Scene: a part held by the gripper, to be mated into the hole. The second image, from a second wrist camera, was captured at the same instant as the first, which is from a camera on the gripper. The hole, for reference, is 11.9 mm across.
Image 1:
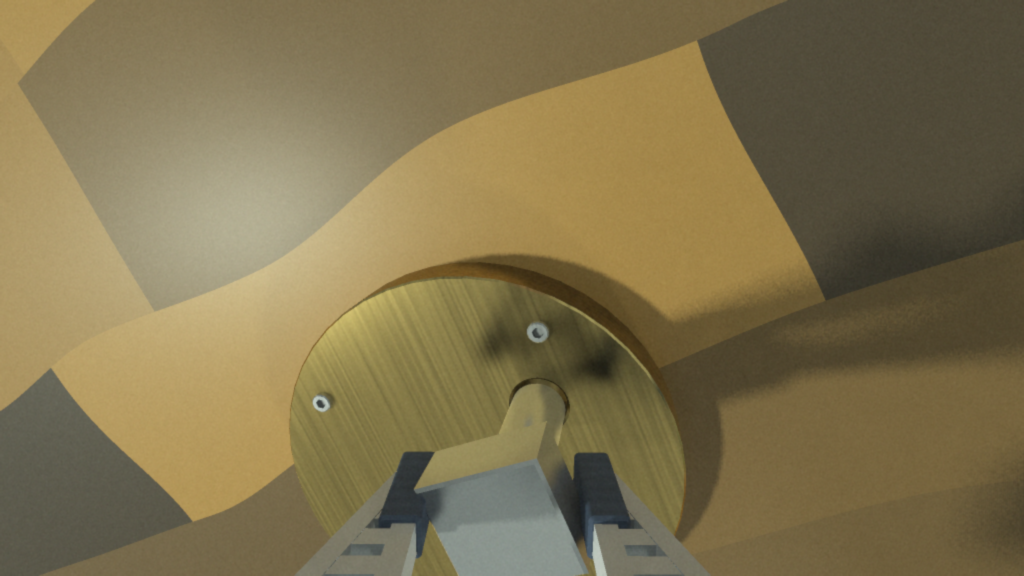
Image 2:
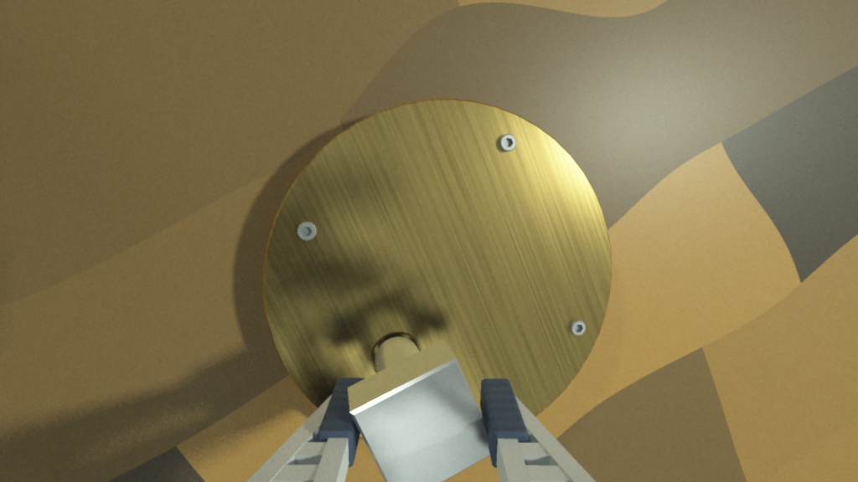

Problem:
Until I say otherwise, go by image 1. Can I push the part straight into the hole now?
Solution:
Yes. It's lined up and straight, so slide it straight in.
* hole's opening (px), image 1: (539, 405)
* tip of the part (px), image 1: (538, 408)
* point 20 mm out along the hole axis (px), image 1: (521, 462)
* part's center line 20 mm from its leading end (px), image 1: (520, 466)
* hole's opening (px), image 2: (396, 356)
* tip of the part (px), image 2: (397, 358)
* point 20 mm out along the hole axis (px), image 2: (410, 390)
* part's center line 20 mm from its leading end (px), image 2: (411, 393)
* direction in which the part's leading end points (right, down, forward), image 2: [-0.22, -0.11, 0.97]
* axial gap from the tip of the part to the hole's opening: 0.001 m
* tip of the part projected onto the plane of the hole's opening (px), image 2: (396, 357)
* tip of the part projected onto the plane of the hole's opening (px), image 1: (539, 405)
